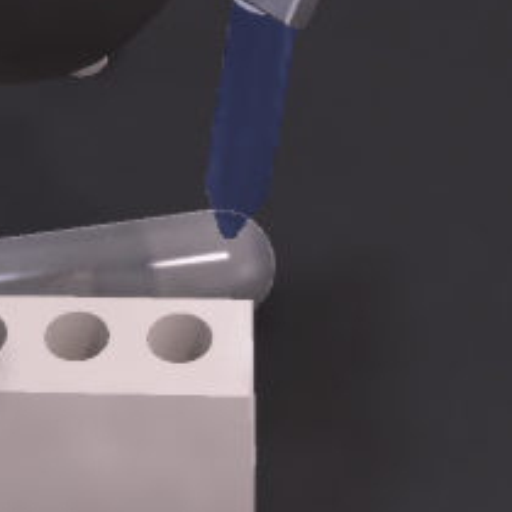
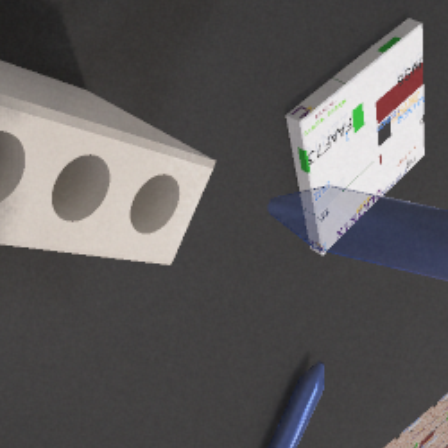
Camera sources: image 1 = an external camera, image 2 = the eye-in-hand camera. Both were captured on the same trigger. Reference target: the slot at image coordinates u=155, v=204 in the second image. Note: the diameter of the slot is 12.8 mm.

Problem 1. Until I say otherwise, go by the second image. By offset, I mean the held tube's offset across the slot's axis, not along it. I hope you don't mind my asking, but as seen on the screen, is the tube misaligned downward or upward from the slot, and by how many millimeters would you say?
Upward, 11.2 mm
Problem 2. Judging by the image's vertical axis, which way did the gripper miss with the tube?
Up
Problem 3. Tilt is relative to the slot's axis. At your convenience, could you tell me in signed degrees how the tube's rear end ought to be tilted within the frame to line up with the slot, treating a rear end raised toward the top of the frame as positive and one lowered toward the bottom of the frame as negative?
-15°
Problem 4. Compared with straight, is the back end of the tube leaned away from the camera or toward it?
Away from the camera
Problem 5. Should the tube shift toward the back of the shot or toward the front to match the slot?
Toward the front
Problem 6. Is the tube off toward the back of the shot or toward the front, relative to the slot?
Toward the back
